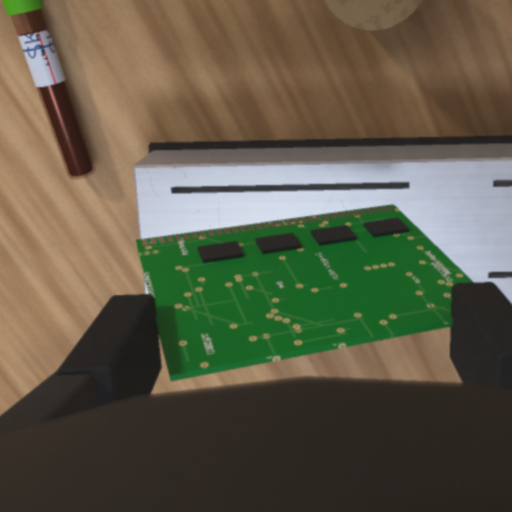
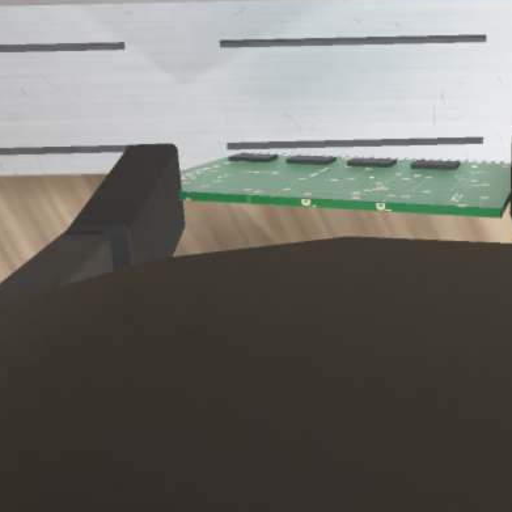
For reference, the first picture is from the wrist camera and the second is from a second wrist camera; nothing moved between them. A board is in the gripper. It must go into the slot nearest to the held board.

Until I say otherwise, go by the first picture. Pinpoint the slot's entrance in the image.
[290, 187]
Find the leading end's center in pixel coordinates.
[271, 223]
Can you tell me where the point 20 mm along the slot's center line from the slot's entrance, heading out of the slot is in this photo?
[290, 202]
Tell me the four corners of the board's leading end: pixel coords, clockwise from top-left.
[140, 238], [388, 204], [388, 209], [141, 244]
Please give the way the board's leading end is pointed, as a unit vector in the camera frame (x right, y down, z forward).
[-0.32, -0.47, 0.82]
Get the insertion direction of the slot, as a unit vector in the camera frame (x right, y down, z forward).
[-0.02, -0.29, 0.96]
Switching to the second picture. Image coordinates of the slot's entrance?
[355, 143]
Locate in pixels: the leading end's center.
[378, 159]
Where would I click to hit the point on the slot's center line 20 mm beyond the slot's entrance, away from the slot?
[357, 170]
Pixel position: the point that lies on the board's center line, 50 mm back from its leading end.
[307, 197]
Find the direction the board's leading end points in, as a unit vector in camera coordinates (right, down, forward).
[0.28, -0.07, 0.96]
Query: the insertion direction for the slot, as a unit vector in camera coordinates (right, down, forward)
[-0.02, -0.29, 0.96]
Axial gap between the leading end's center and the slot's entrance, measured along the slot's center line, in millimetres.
24.5 mm
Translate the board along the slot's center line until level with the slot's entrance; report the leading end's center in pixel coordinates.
[373, 127]
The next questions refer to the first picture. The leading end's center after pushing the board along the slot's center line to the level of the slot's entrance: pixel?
[273, 203]
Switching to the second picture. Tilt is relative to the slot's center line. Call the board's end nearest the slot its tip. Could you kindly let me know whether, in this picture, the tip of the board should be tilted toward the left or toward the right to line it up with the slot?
The tip should be tilted toward the left.
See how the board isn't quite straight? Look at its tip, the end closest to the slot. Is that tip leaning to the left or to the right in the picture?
Right
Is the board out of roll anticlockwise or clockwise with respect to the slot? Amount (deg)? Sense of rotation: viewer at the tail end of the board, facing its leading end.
anticlockwise, 1°
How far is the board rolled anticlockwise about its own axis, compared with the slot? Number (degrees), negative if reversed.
1
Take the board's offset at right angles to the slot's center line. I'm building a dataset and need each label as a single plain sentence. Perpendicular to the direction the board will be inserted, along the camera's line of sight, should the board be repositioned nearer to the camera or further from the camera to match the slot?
It should be repositioned further from the camera.
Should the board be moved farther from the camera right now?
Yes
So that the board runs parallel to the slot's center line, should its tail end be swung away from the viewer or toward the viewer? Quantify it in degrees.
away, 15°
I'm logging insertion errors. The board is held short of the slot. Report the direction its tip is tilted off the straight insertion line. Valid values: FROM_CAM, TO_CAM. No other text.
FROM_CAM
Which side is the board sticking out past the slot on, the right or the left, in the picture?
right
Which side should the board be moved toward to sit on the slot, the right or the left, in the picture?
left
